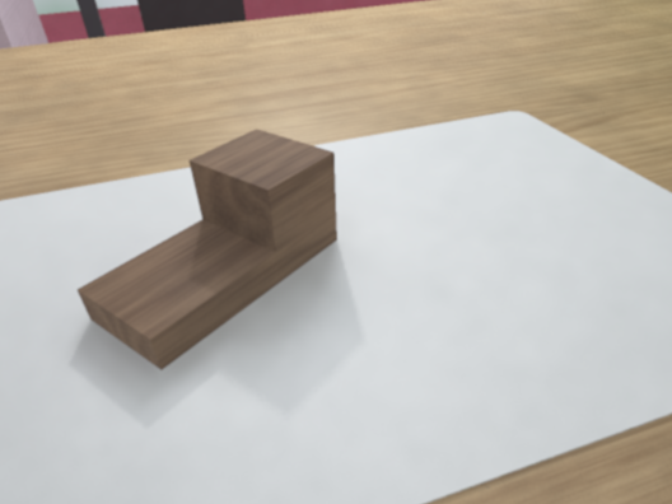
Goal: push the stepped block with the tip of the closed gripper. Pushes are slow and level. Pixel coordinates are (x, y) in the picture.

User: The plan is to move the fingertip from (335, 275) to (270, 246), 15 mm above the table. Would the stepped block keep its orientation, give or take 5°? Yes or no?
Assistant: Yes
